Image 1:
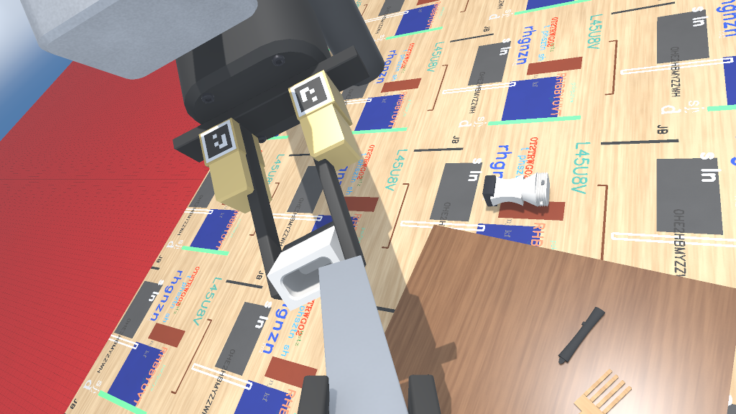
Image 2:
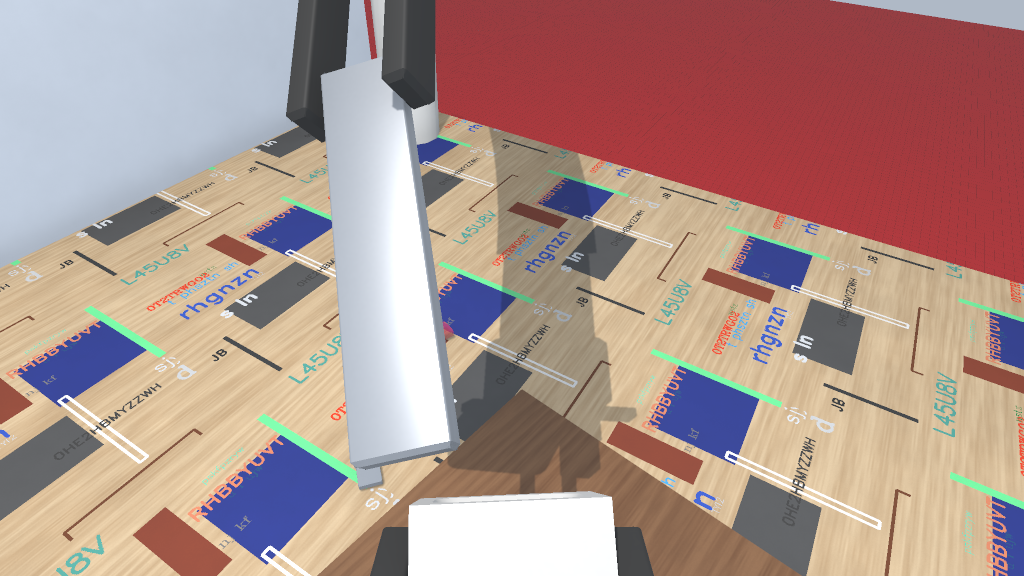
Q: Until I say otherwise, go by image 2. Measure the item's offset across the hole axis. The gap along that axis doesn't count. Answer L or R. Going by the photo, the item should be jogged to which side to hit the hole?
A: R
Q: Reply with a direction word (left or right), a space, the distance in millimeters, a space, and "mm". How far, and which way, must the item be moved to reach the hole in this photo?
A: right 14.3 mm
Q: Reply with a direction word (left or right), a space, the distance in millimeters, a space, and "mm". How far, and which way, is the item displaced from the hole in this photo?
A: left 14.3 mm
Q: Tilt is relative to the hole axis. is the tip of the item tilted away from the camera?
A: no
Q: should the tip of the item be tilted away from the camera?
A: yes
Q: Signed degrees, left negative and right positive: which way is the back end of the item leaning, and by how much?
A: -8°
